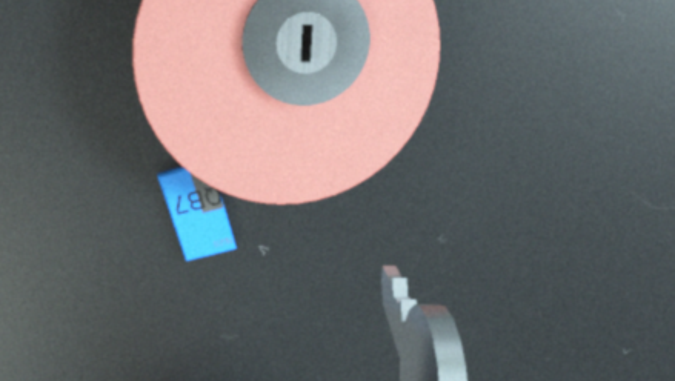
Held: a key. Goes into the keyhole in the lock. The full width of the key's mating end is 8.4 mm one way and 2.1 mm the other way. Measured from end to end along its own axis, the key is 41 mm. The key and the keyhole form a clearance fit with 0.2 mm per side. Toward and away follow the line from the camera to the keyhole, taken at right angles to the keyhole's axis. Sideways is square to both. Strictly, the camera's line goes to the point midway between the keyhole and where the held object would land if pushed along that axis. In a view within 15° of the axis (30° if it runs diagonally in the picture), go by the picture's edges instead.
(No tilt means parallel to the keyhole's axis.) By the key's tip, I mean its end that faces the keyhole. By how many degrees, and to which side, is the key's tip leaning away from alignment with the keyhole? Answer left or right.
2.3 degrees, right

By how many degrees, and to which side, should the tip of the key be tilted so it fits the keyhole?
2.3° to the left

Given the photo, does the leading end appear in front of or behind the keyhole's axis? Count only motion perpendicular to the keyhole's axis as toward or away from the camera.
behind

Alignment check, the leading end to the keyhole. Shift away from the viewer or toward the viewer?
toward

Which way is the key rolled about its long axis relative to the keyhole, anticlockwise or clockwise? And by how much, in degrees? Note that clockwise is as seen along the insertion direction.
1.4° anticlockwise
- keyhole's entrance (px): [306, 43]
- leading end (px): [388, 272]
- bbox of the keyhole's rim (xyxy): [300, 24, 312, 62]
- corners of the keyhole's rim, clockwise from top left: [302, 24], [312, 24], [310, 62], [300, 61]
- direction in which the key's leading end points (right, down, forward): [0.00, -0.44, 0.90]

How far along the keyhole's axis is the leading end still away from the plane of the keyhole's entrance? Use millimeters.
Can't tell exactly from nearly end-on: roughly 62 to 81 mm. A look from the side would settle it.
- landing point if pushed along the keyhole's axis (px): [330, 139]
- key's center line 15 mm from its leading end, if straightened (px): [410, 322]
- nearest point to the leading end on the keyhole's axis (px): [356, 133]
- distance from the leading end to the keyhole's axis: 24.7 mm
